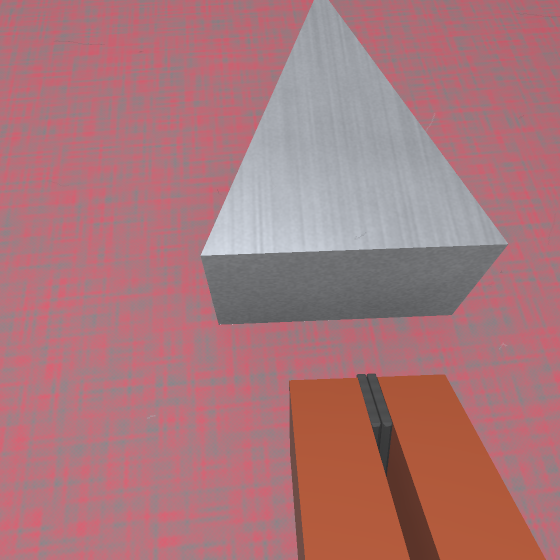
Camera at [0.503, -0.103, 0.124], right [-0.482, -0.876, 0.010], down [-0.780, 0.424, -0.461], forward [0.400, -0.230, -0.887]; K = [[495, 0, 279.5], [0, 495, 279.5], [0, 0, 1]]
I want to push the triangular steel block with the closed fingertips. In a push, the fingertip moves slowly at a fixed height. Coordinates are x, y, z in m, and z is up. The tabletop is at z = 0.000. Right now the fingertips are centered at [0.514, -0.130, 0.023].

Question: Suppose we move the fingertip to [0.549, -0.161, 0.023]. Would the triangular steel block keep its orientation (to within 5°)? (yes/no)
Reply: no

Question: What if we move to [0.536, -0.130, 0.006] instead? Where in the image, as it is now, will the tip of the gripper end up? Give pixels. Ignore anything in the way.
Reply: [304, 347]

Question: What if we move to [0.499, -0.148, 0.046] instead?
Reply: [537, 408]

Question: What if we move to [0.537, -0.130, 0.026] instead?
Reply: [306, 310]

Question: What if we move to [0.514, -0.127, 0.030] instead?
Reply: [356, 407]
